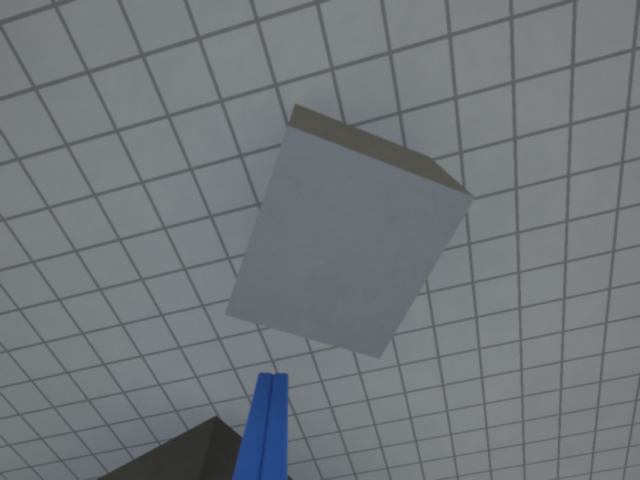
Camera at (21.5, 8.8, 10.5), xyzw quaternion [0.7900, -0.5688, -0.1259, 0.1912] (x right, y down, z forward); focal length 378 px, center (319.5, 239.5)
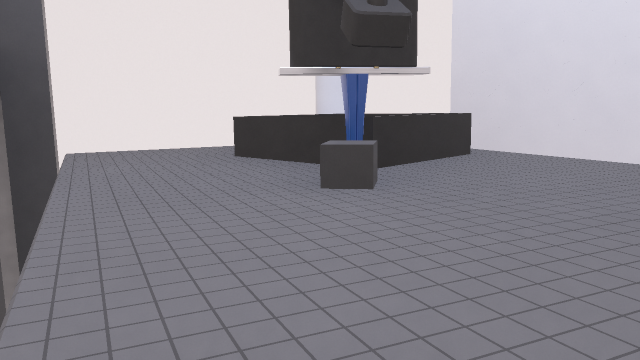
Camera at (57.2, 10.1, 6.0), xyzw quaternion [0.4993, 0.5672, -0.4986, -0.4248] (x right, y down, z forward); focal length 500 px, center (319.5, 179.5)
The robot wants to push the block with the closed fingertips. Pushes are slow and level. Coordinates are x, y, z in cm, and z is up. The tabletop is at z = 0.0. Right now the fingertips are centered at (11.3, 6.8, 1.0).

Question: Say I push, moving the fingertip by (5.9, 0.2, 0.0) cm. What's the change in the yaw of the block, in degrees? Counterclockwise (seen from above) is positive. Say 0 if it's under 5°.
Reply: 0

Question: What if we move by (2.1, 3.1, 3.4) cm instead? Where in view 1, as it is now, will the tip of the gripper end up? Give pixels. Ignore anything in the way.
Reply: (152, 411)

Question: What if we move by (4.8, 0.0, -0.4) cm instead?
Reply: (318, 265)

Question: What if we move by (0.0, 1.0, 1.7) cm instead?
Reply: (235, 424)

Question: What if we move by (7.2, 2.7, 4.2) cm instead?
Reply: (207, 242)

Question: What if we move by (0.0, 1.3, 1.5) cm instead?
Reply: (227, 415)
